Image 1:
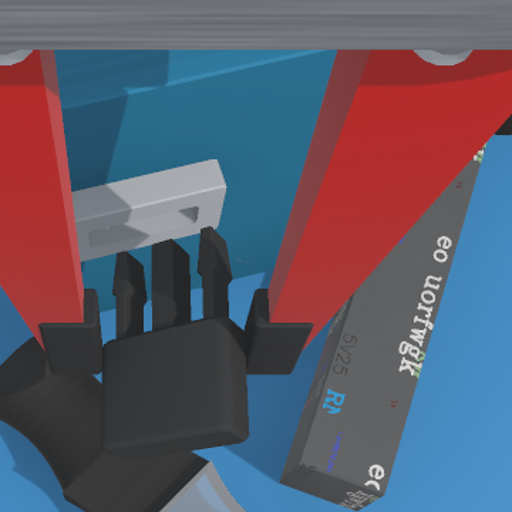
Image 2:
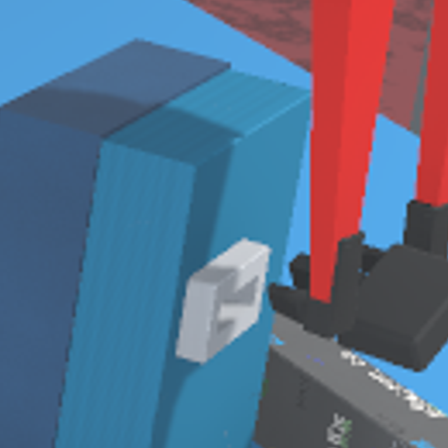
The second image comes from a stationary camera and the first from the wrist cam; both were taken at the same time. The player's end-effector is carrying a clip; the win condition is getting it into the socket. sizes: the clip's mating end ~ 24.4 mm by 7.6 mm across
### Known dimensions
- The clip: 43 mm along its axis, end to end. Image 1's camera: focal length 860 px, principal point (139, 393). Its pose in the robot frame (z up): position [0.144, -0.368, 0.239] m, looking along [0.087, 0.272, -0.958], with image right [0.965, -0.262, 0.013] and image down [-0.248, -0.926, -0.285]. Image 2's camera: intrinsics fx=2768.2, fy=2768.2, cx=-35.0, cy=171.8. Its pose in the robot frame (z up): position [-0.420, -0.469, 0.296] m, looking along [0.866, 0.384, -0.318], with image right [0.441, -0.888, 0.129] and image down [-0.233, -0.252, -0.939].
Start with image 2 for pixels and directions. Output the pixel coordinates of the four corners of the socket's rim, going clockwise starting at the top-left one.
(221, 302), (259, 274), (253, 306), (215, 335)
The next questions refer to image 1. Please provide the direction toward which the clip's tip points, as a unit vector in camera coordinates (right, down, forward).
[0.00, -0.94, 0.34]
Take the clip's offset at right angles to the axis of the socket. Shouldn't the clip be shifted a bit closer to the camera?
No
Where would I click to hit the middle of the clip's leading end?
(170, 248)
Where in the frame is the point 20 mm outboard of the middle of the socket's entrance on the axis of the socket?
(168, 308)
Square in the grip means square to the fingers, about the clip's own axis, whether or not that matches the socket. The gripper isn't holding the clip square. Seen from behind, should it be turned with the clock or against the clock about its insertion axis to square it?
It should be turned with the clock.
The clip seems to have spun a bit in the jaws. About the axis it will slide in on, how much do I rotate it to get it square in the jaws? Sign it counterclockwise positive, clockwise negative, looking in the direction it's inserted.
-30.0°
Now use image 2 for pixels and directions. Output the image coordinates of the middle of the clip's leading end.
(295, 269)
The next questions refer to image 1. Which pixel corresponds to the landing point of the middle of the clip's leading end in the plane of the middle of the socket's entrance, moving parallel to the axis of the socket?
(155, 199)
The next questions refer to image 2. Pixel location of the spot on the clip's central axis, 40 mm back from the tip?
(440, 317)
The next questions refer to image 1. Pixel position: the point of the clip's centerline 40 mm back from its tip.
(173, 433)
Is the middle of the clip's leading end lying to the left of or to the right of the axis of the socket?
Right
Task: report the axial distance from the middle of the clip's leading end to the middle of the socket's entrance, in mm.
11.7 mm
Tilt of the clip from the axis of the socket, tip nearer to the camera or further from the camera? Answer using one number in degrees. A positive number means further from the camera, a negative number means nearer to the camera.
6.0
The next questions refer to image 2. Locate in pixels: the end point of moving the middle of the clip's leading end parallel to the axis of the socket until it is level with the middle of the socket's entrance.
(249, 256)
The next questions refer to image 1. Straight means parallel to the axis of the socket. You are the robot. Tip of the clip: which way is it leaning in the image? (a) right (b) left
a
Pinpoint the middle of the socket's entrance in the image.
(143, 227)
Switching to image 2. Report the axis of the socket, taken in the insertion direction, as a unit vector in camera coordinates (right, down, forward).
[-0.89, -0.25, 0.38]
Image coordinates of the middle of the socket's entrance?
(237, 304)
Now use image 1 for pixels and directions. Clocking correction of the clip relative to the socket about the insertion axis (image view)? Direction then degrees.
CW 30.3 deg
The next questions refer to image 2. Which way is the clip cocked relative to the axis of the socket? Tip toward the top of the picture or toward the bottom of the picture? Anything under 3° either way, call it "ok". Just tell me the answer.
ok
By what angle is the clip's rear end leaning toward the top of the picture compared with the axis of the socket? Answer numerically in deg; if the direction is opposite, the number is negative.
-2.2
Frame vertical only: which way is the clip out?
Toward the top
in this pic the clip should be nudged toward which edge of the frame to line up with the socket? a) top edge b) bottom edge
b
